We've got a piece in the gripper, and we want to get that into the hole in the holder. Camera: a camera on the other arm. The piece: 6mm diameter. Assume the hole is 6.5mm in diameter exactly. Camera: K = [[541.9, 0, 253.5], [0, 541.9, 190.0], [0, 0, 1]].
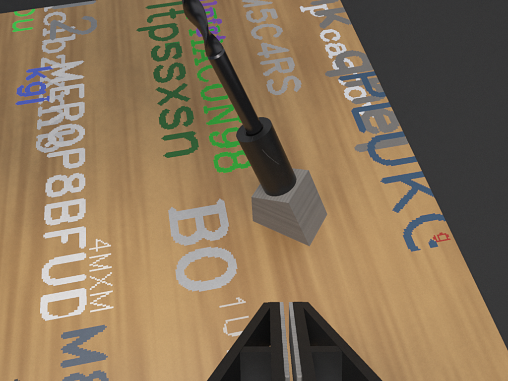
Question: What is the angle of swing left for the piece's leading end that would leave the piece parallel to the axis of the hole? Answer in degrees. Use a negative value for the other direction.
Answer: 1

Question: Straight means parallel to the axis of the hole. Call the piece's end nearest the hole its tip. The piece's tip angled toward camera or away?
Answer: away

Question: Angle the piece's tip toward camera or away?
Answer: toward

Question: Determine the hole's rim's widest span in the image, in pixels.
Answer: 18 px

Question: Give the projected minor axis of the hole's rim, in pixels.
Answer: 10 px

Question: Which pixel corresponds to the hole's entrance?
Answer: (253, 129)

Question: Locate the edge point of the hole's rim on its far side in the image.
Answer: (251, 125)

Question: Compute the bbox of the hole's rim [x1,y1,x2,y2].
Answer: [245, 123, 262, 135]

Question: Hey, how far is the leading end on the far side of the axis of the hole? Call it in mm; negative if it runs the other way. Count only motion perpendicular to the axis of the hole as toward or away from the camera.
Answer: -0.7

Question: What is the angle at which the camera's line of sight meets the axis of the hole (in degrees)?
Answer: 57 degrees

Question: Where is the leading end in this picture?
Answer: (254, 129)

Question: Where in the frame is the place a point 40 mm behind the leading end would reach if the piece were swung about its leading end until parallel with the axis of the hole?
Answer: (208, 32)

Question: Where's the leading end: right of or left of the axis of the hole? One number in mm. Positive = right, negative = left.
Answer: 0.3

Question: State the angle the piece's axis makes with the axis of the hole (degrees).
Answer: 3 degrees

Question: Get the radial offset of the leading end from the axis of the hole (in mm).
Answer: 0.8 mm
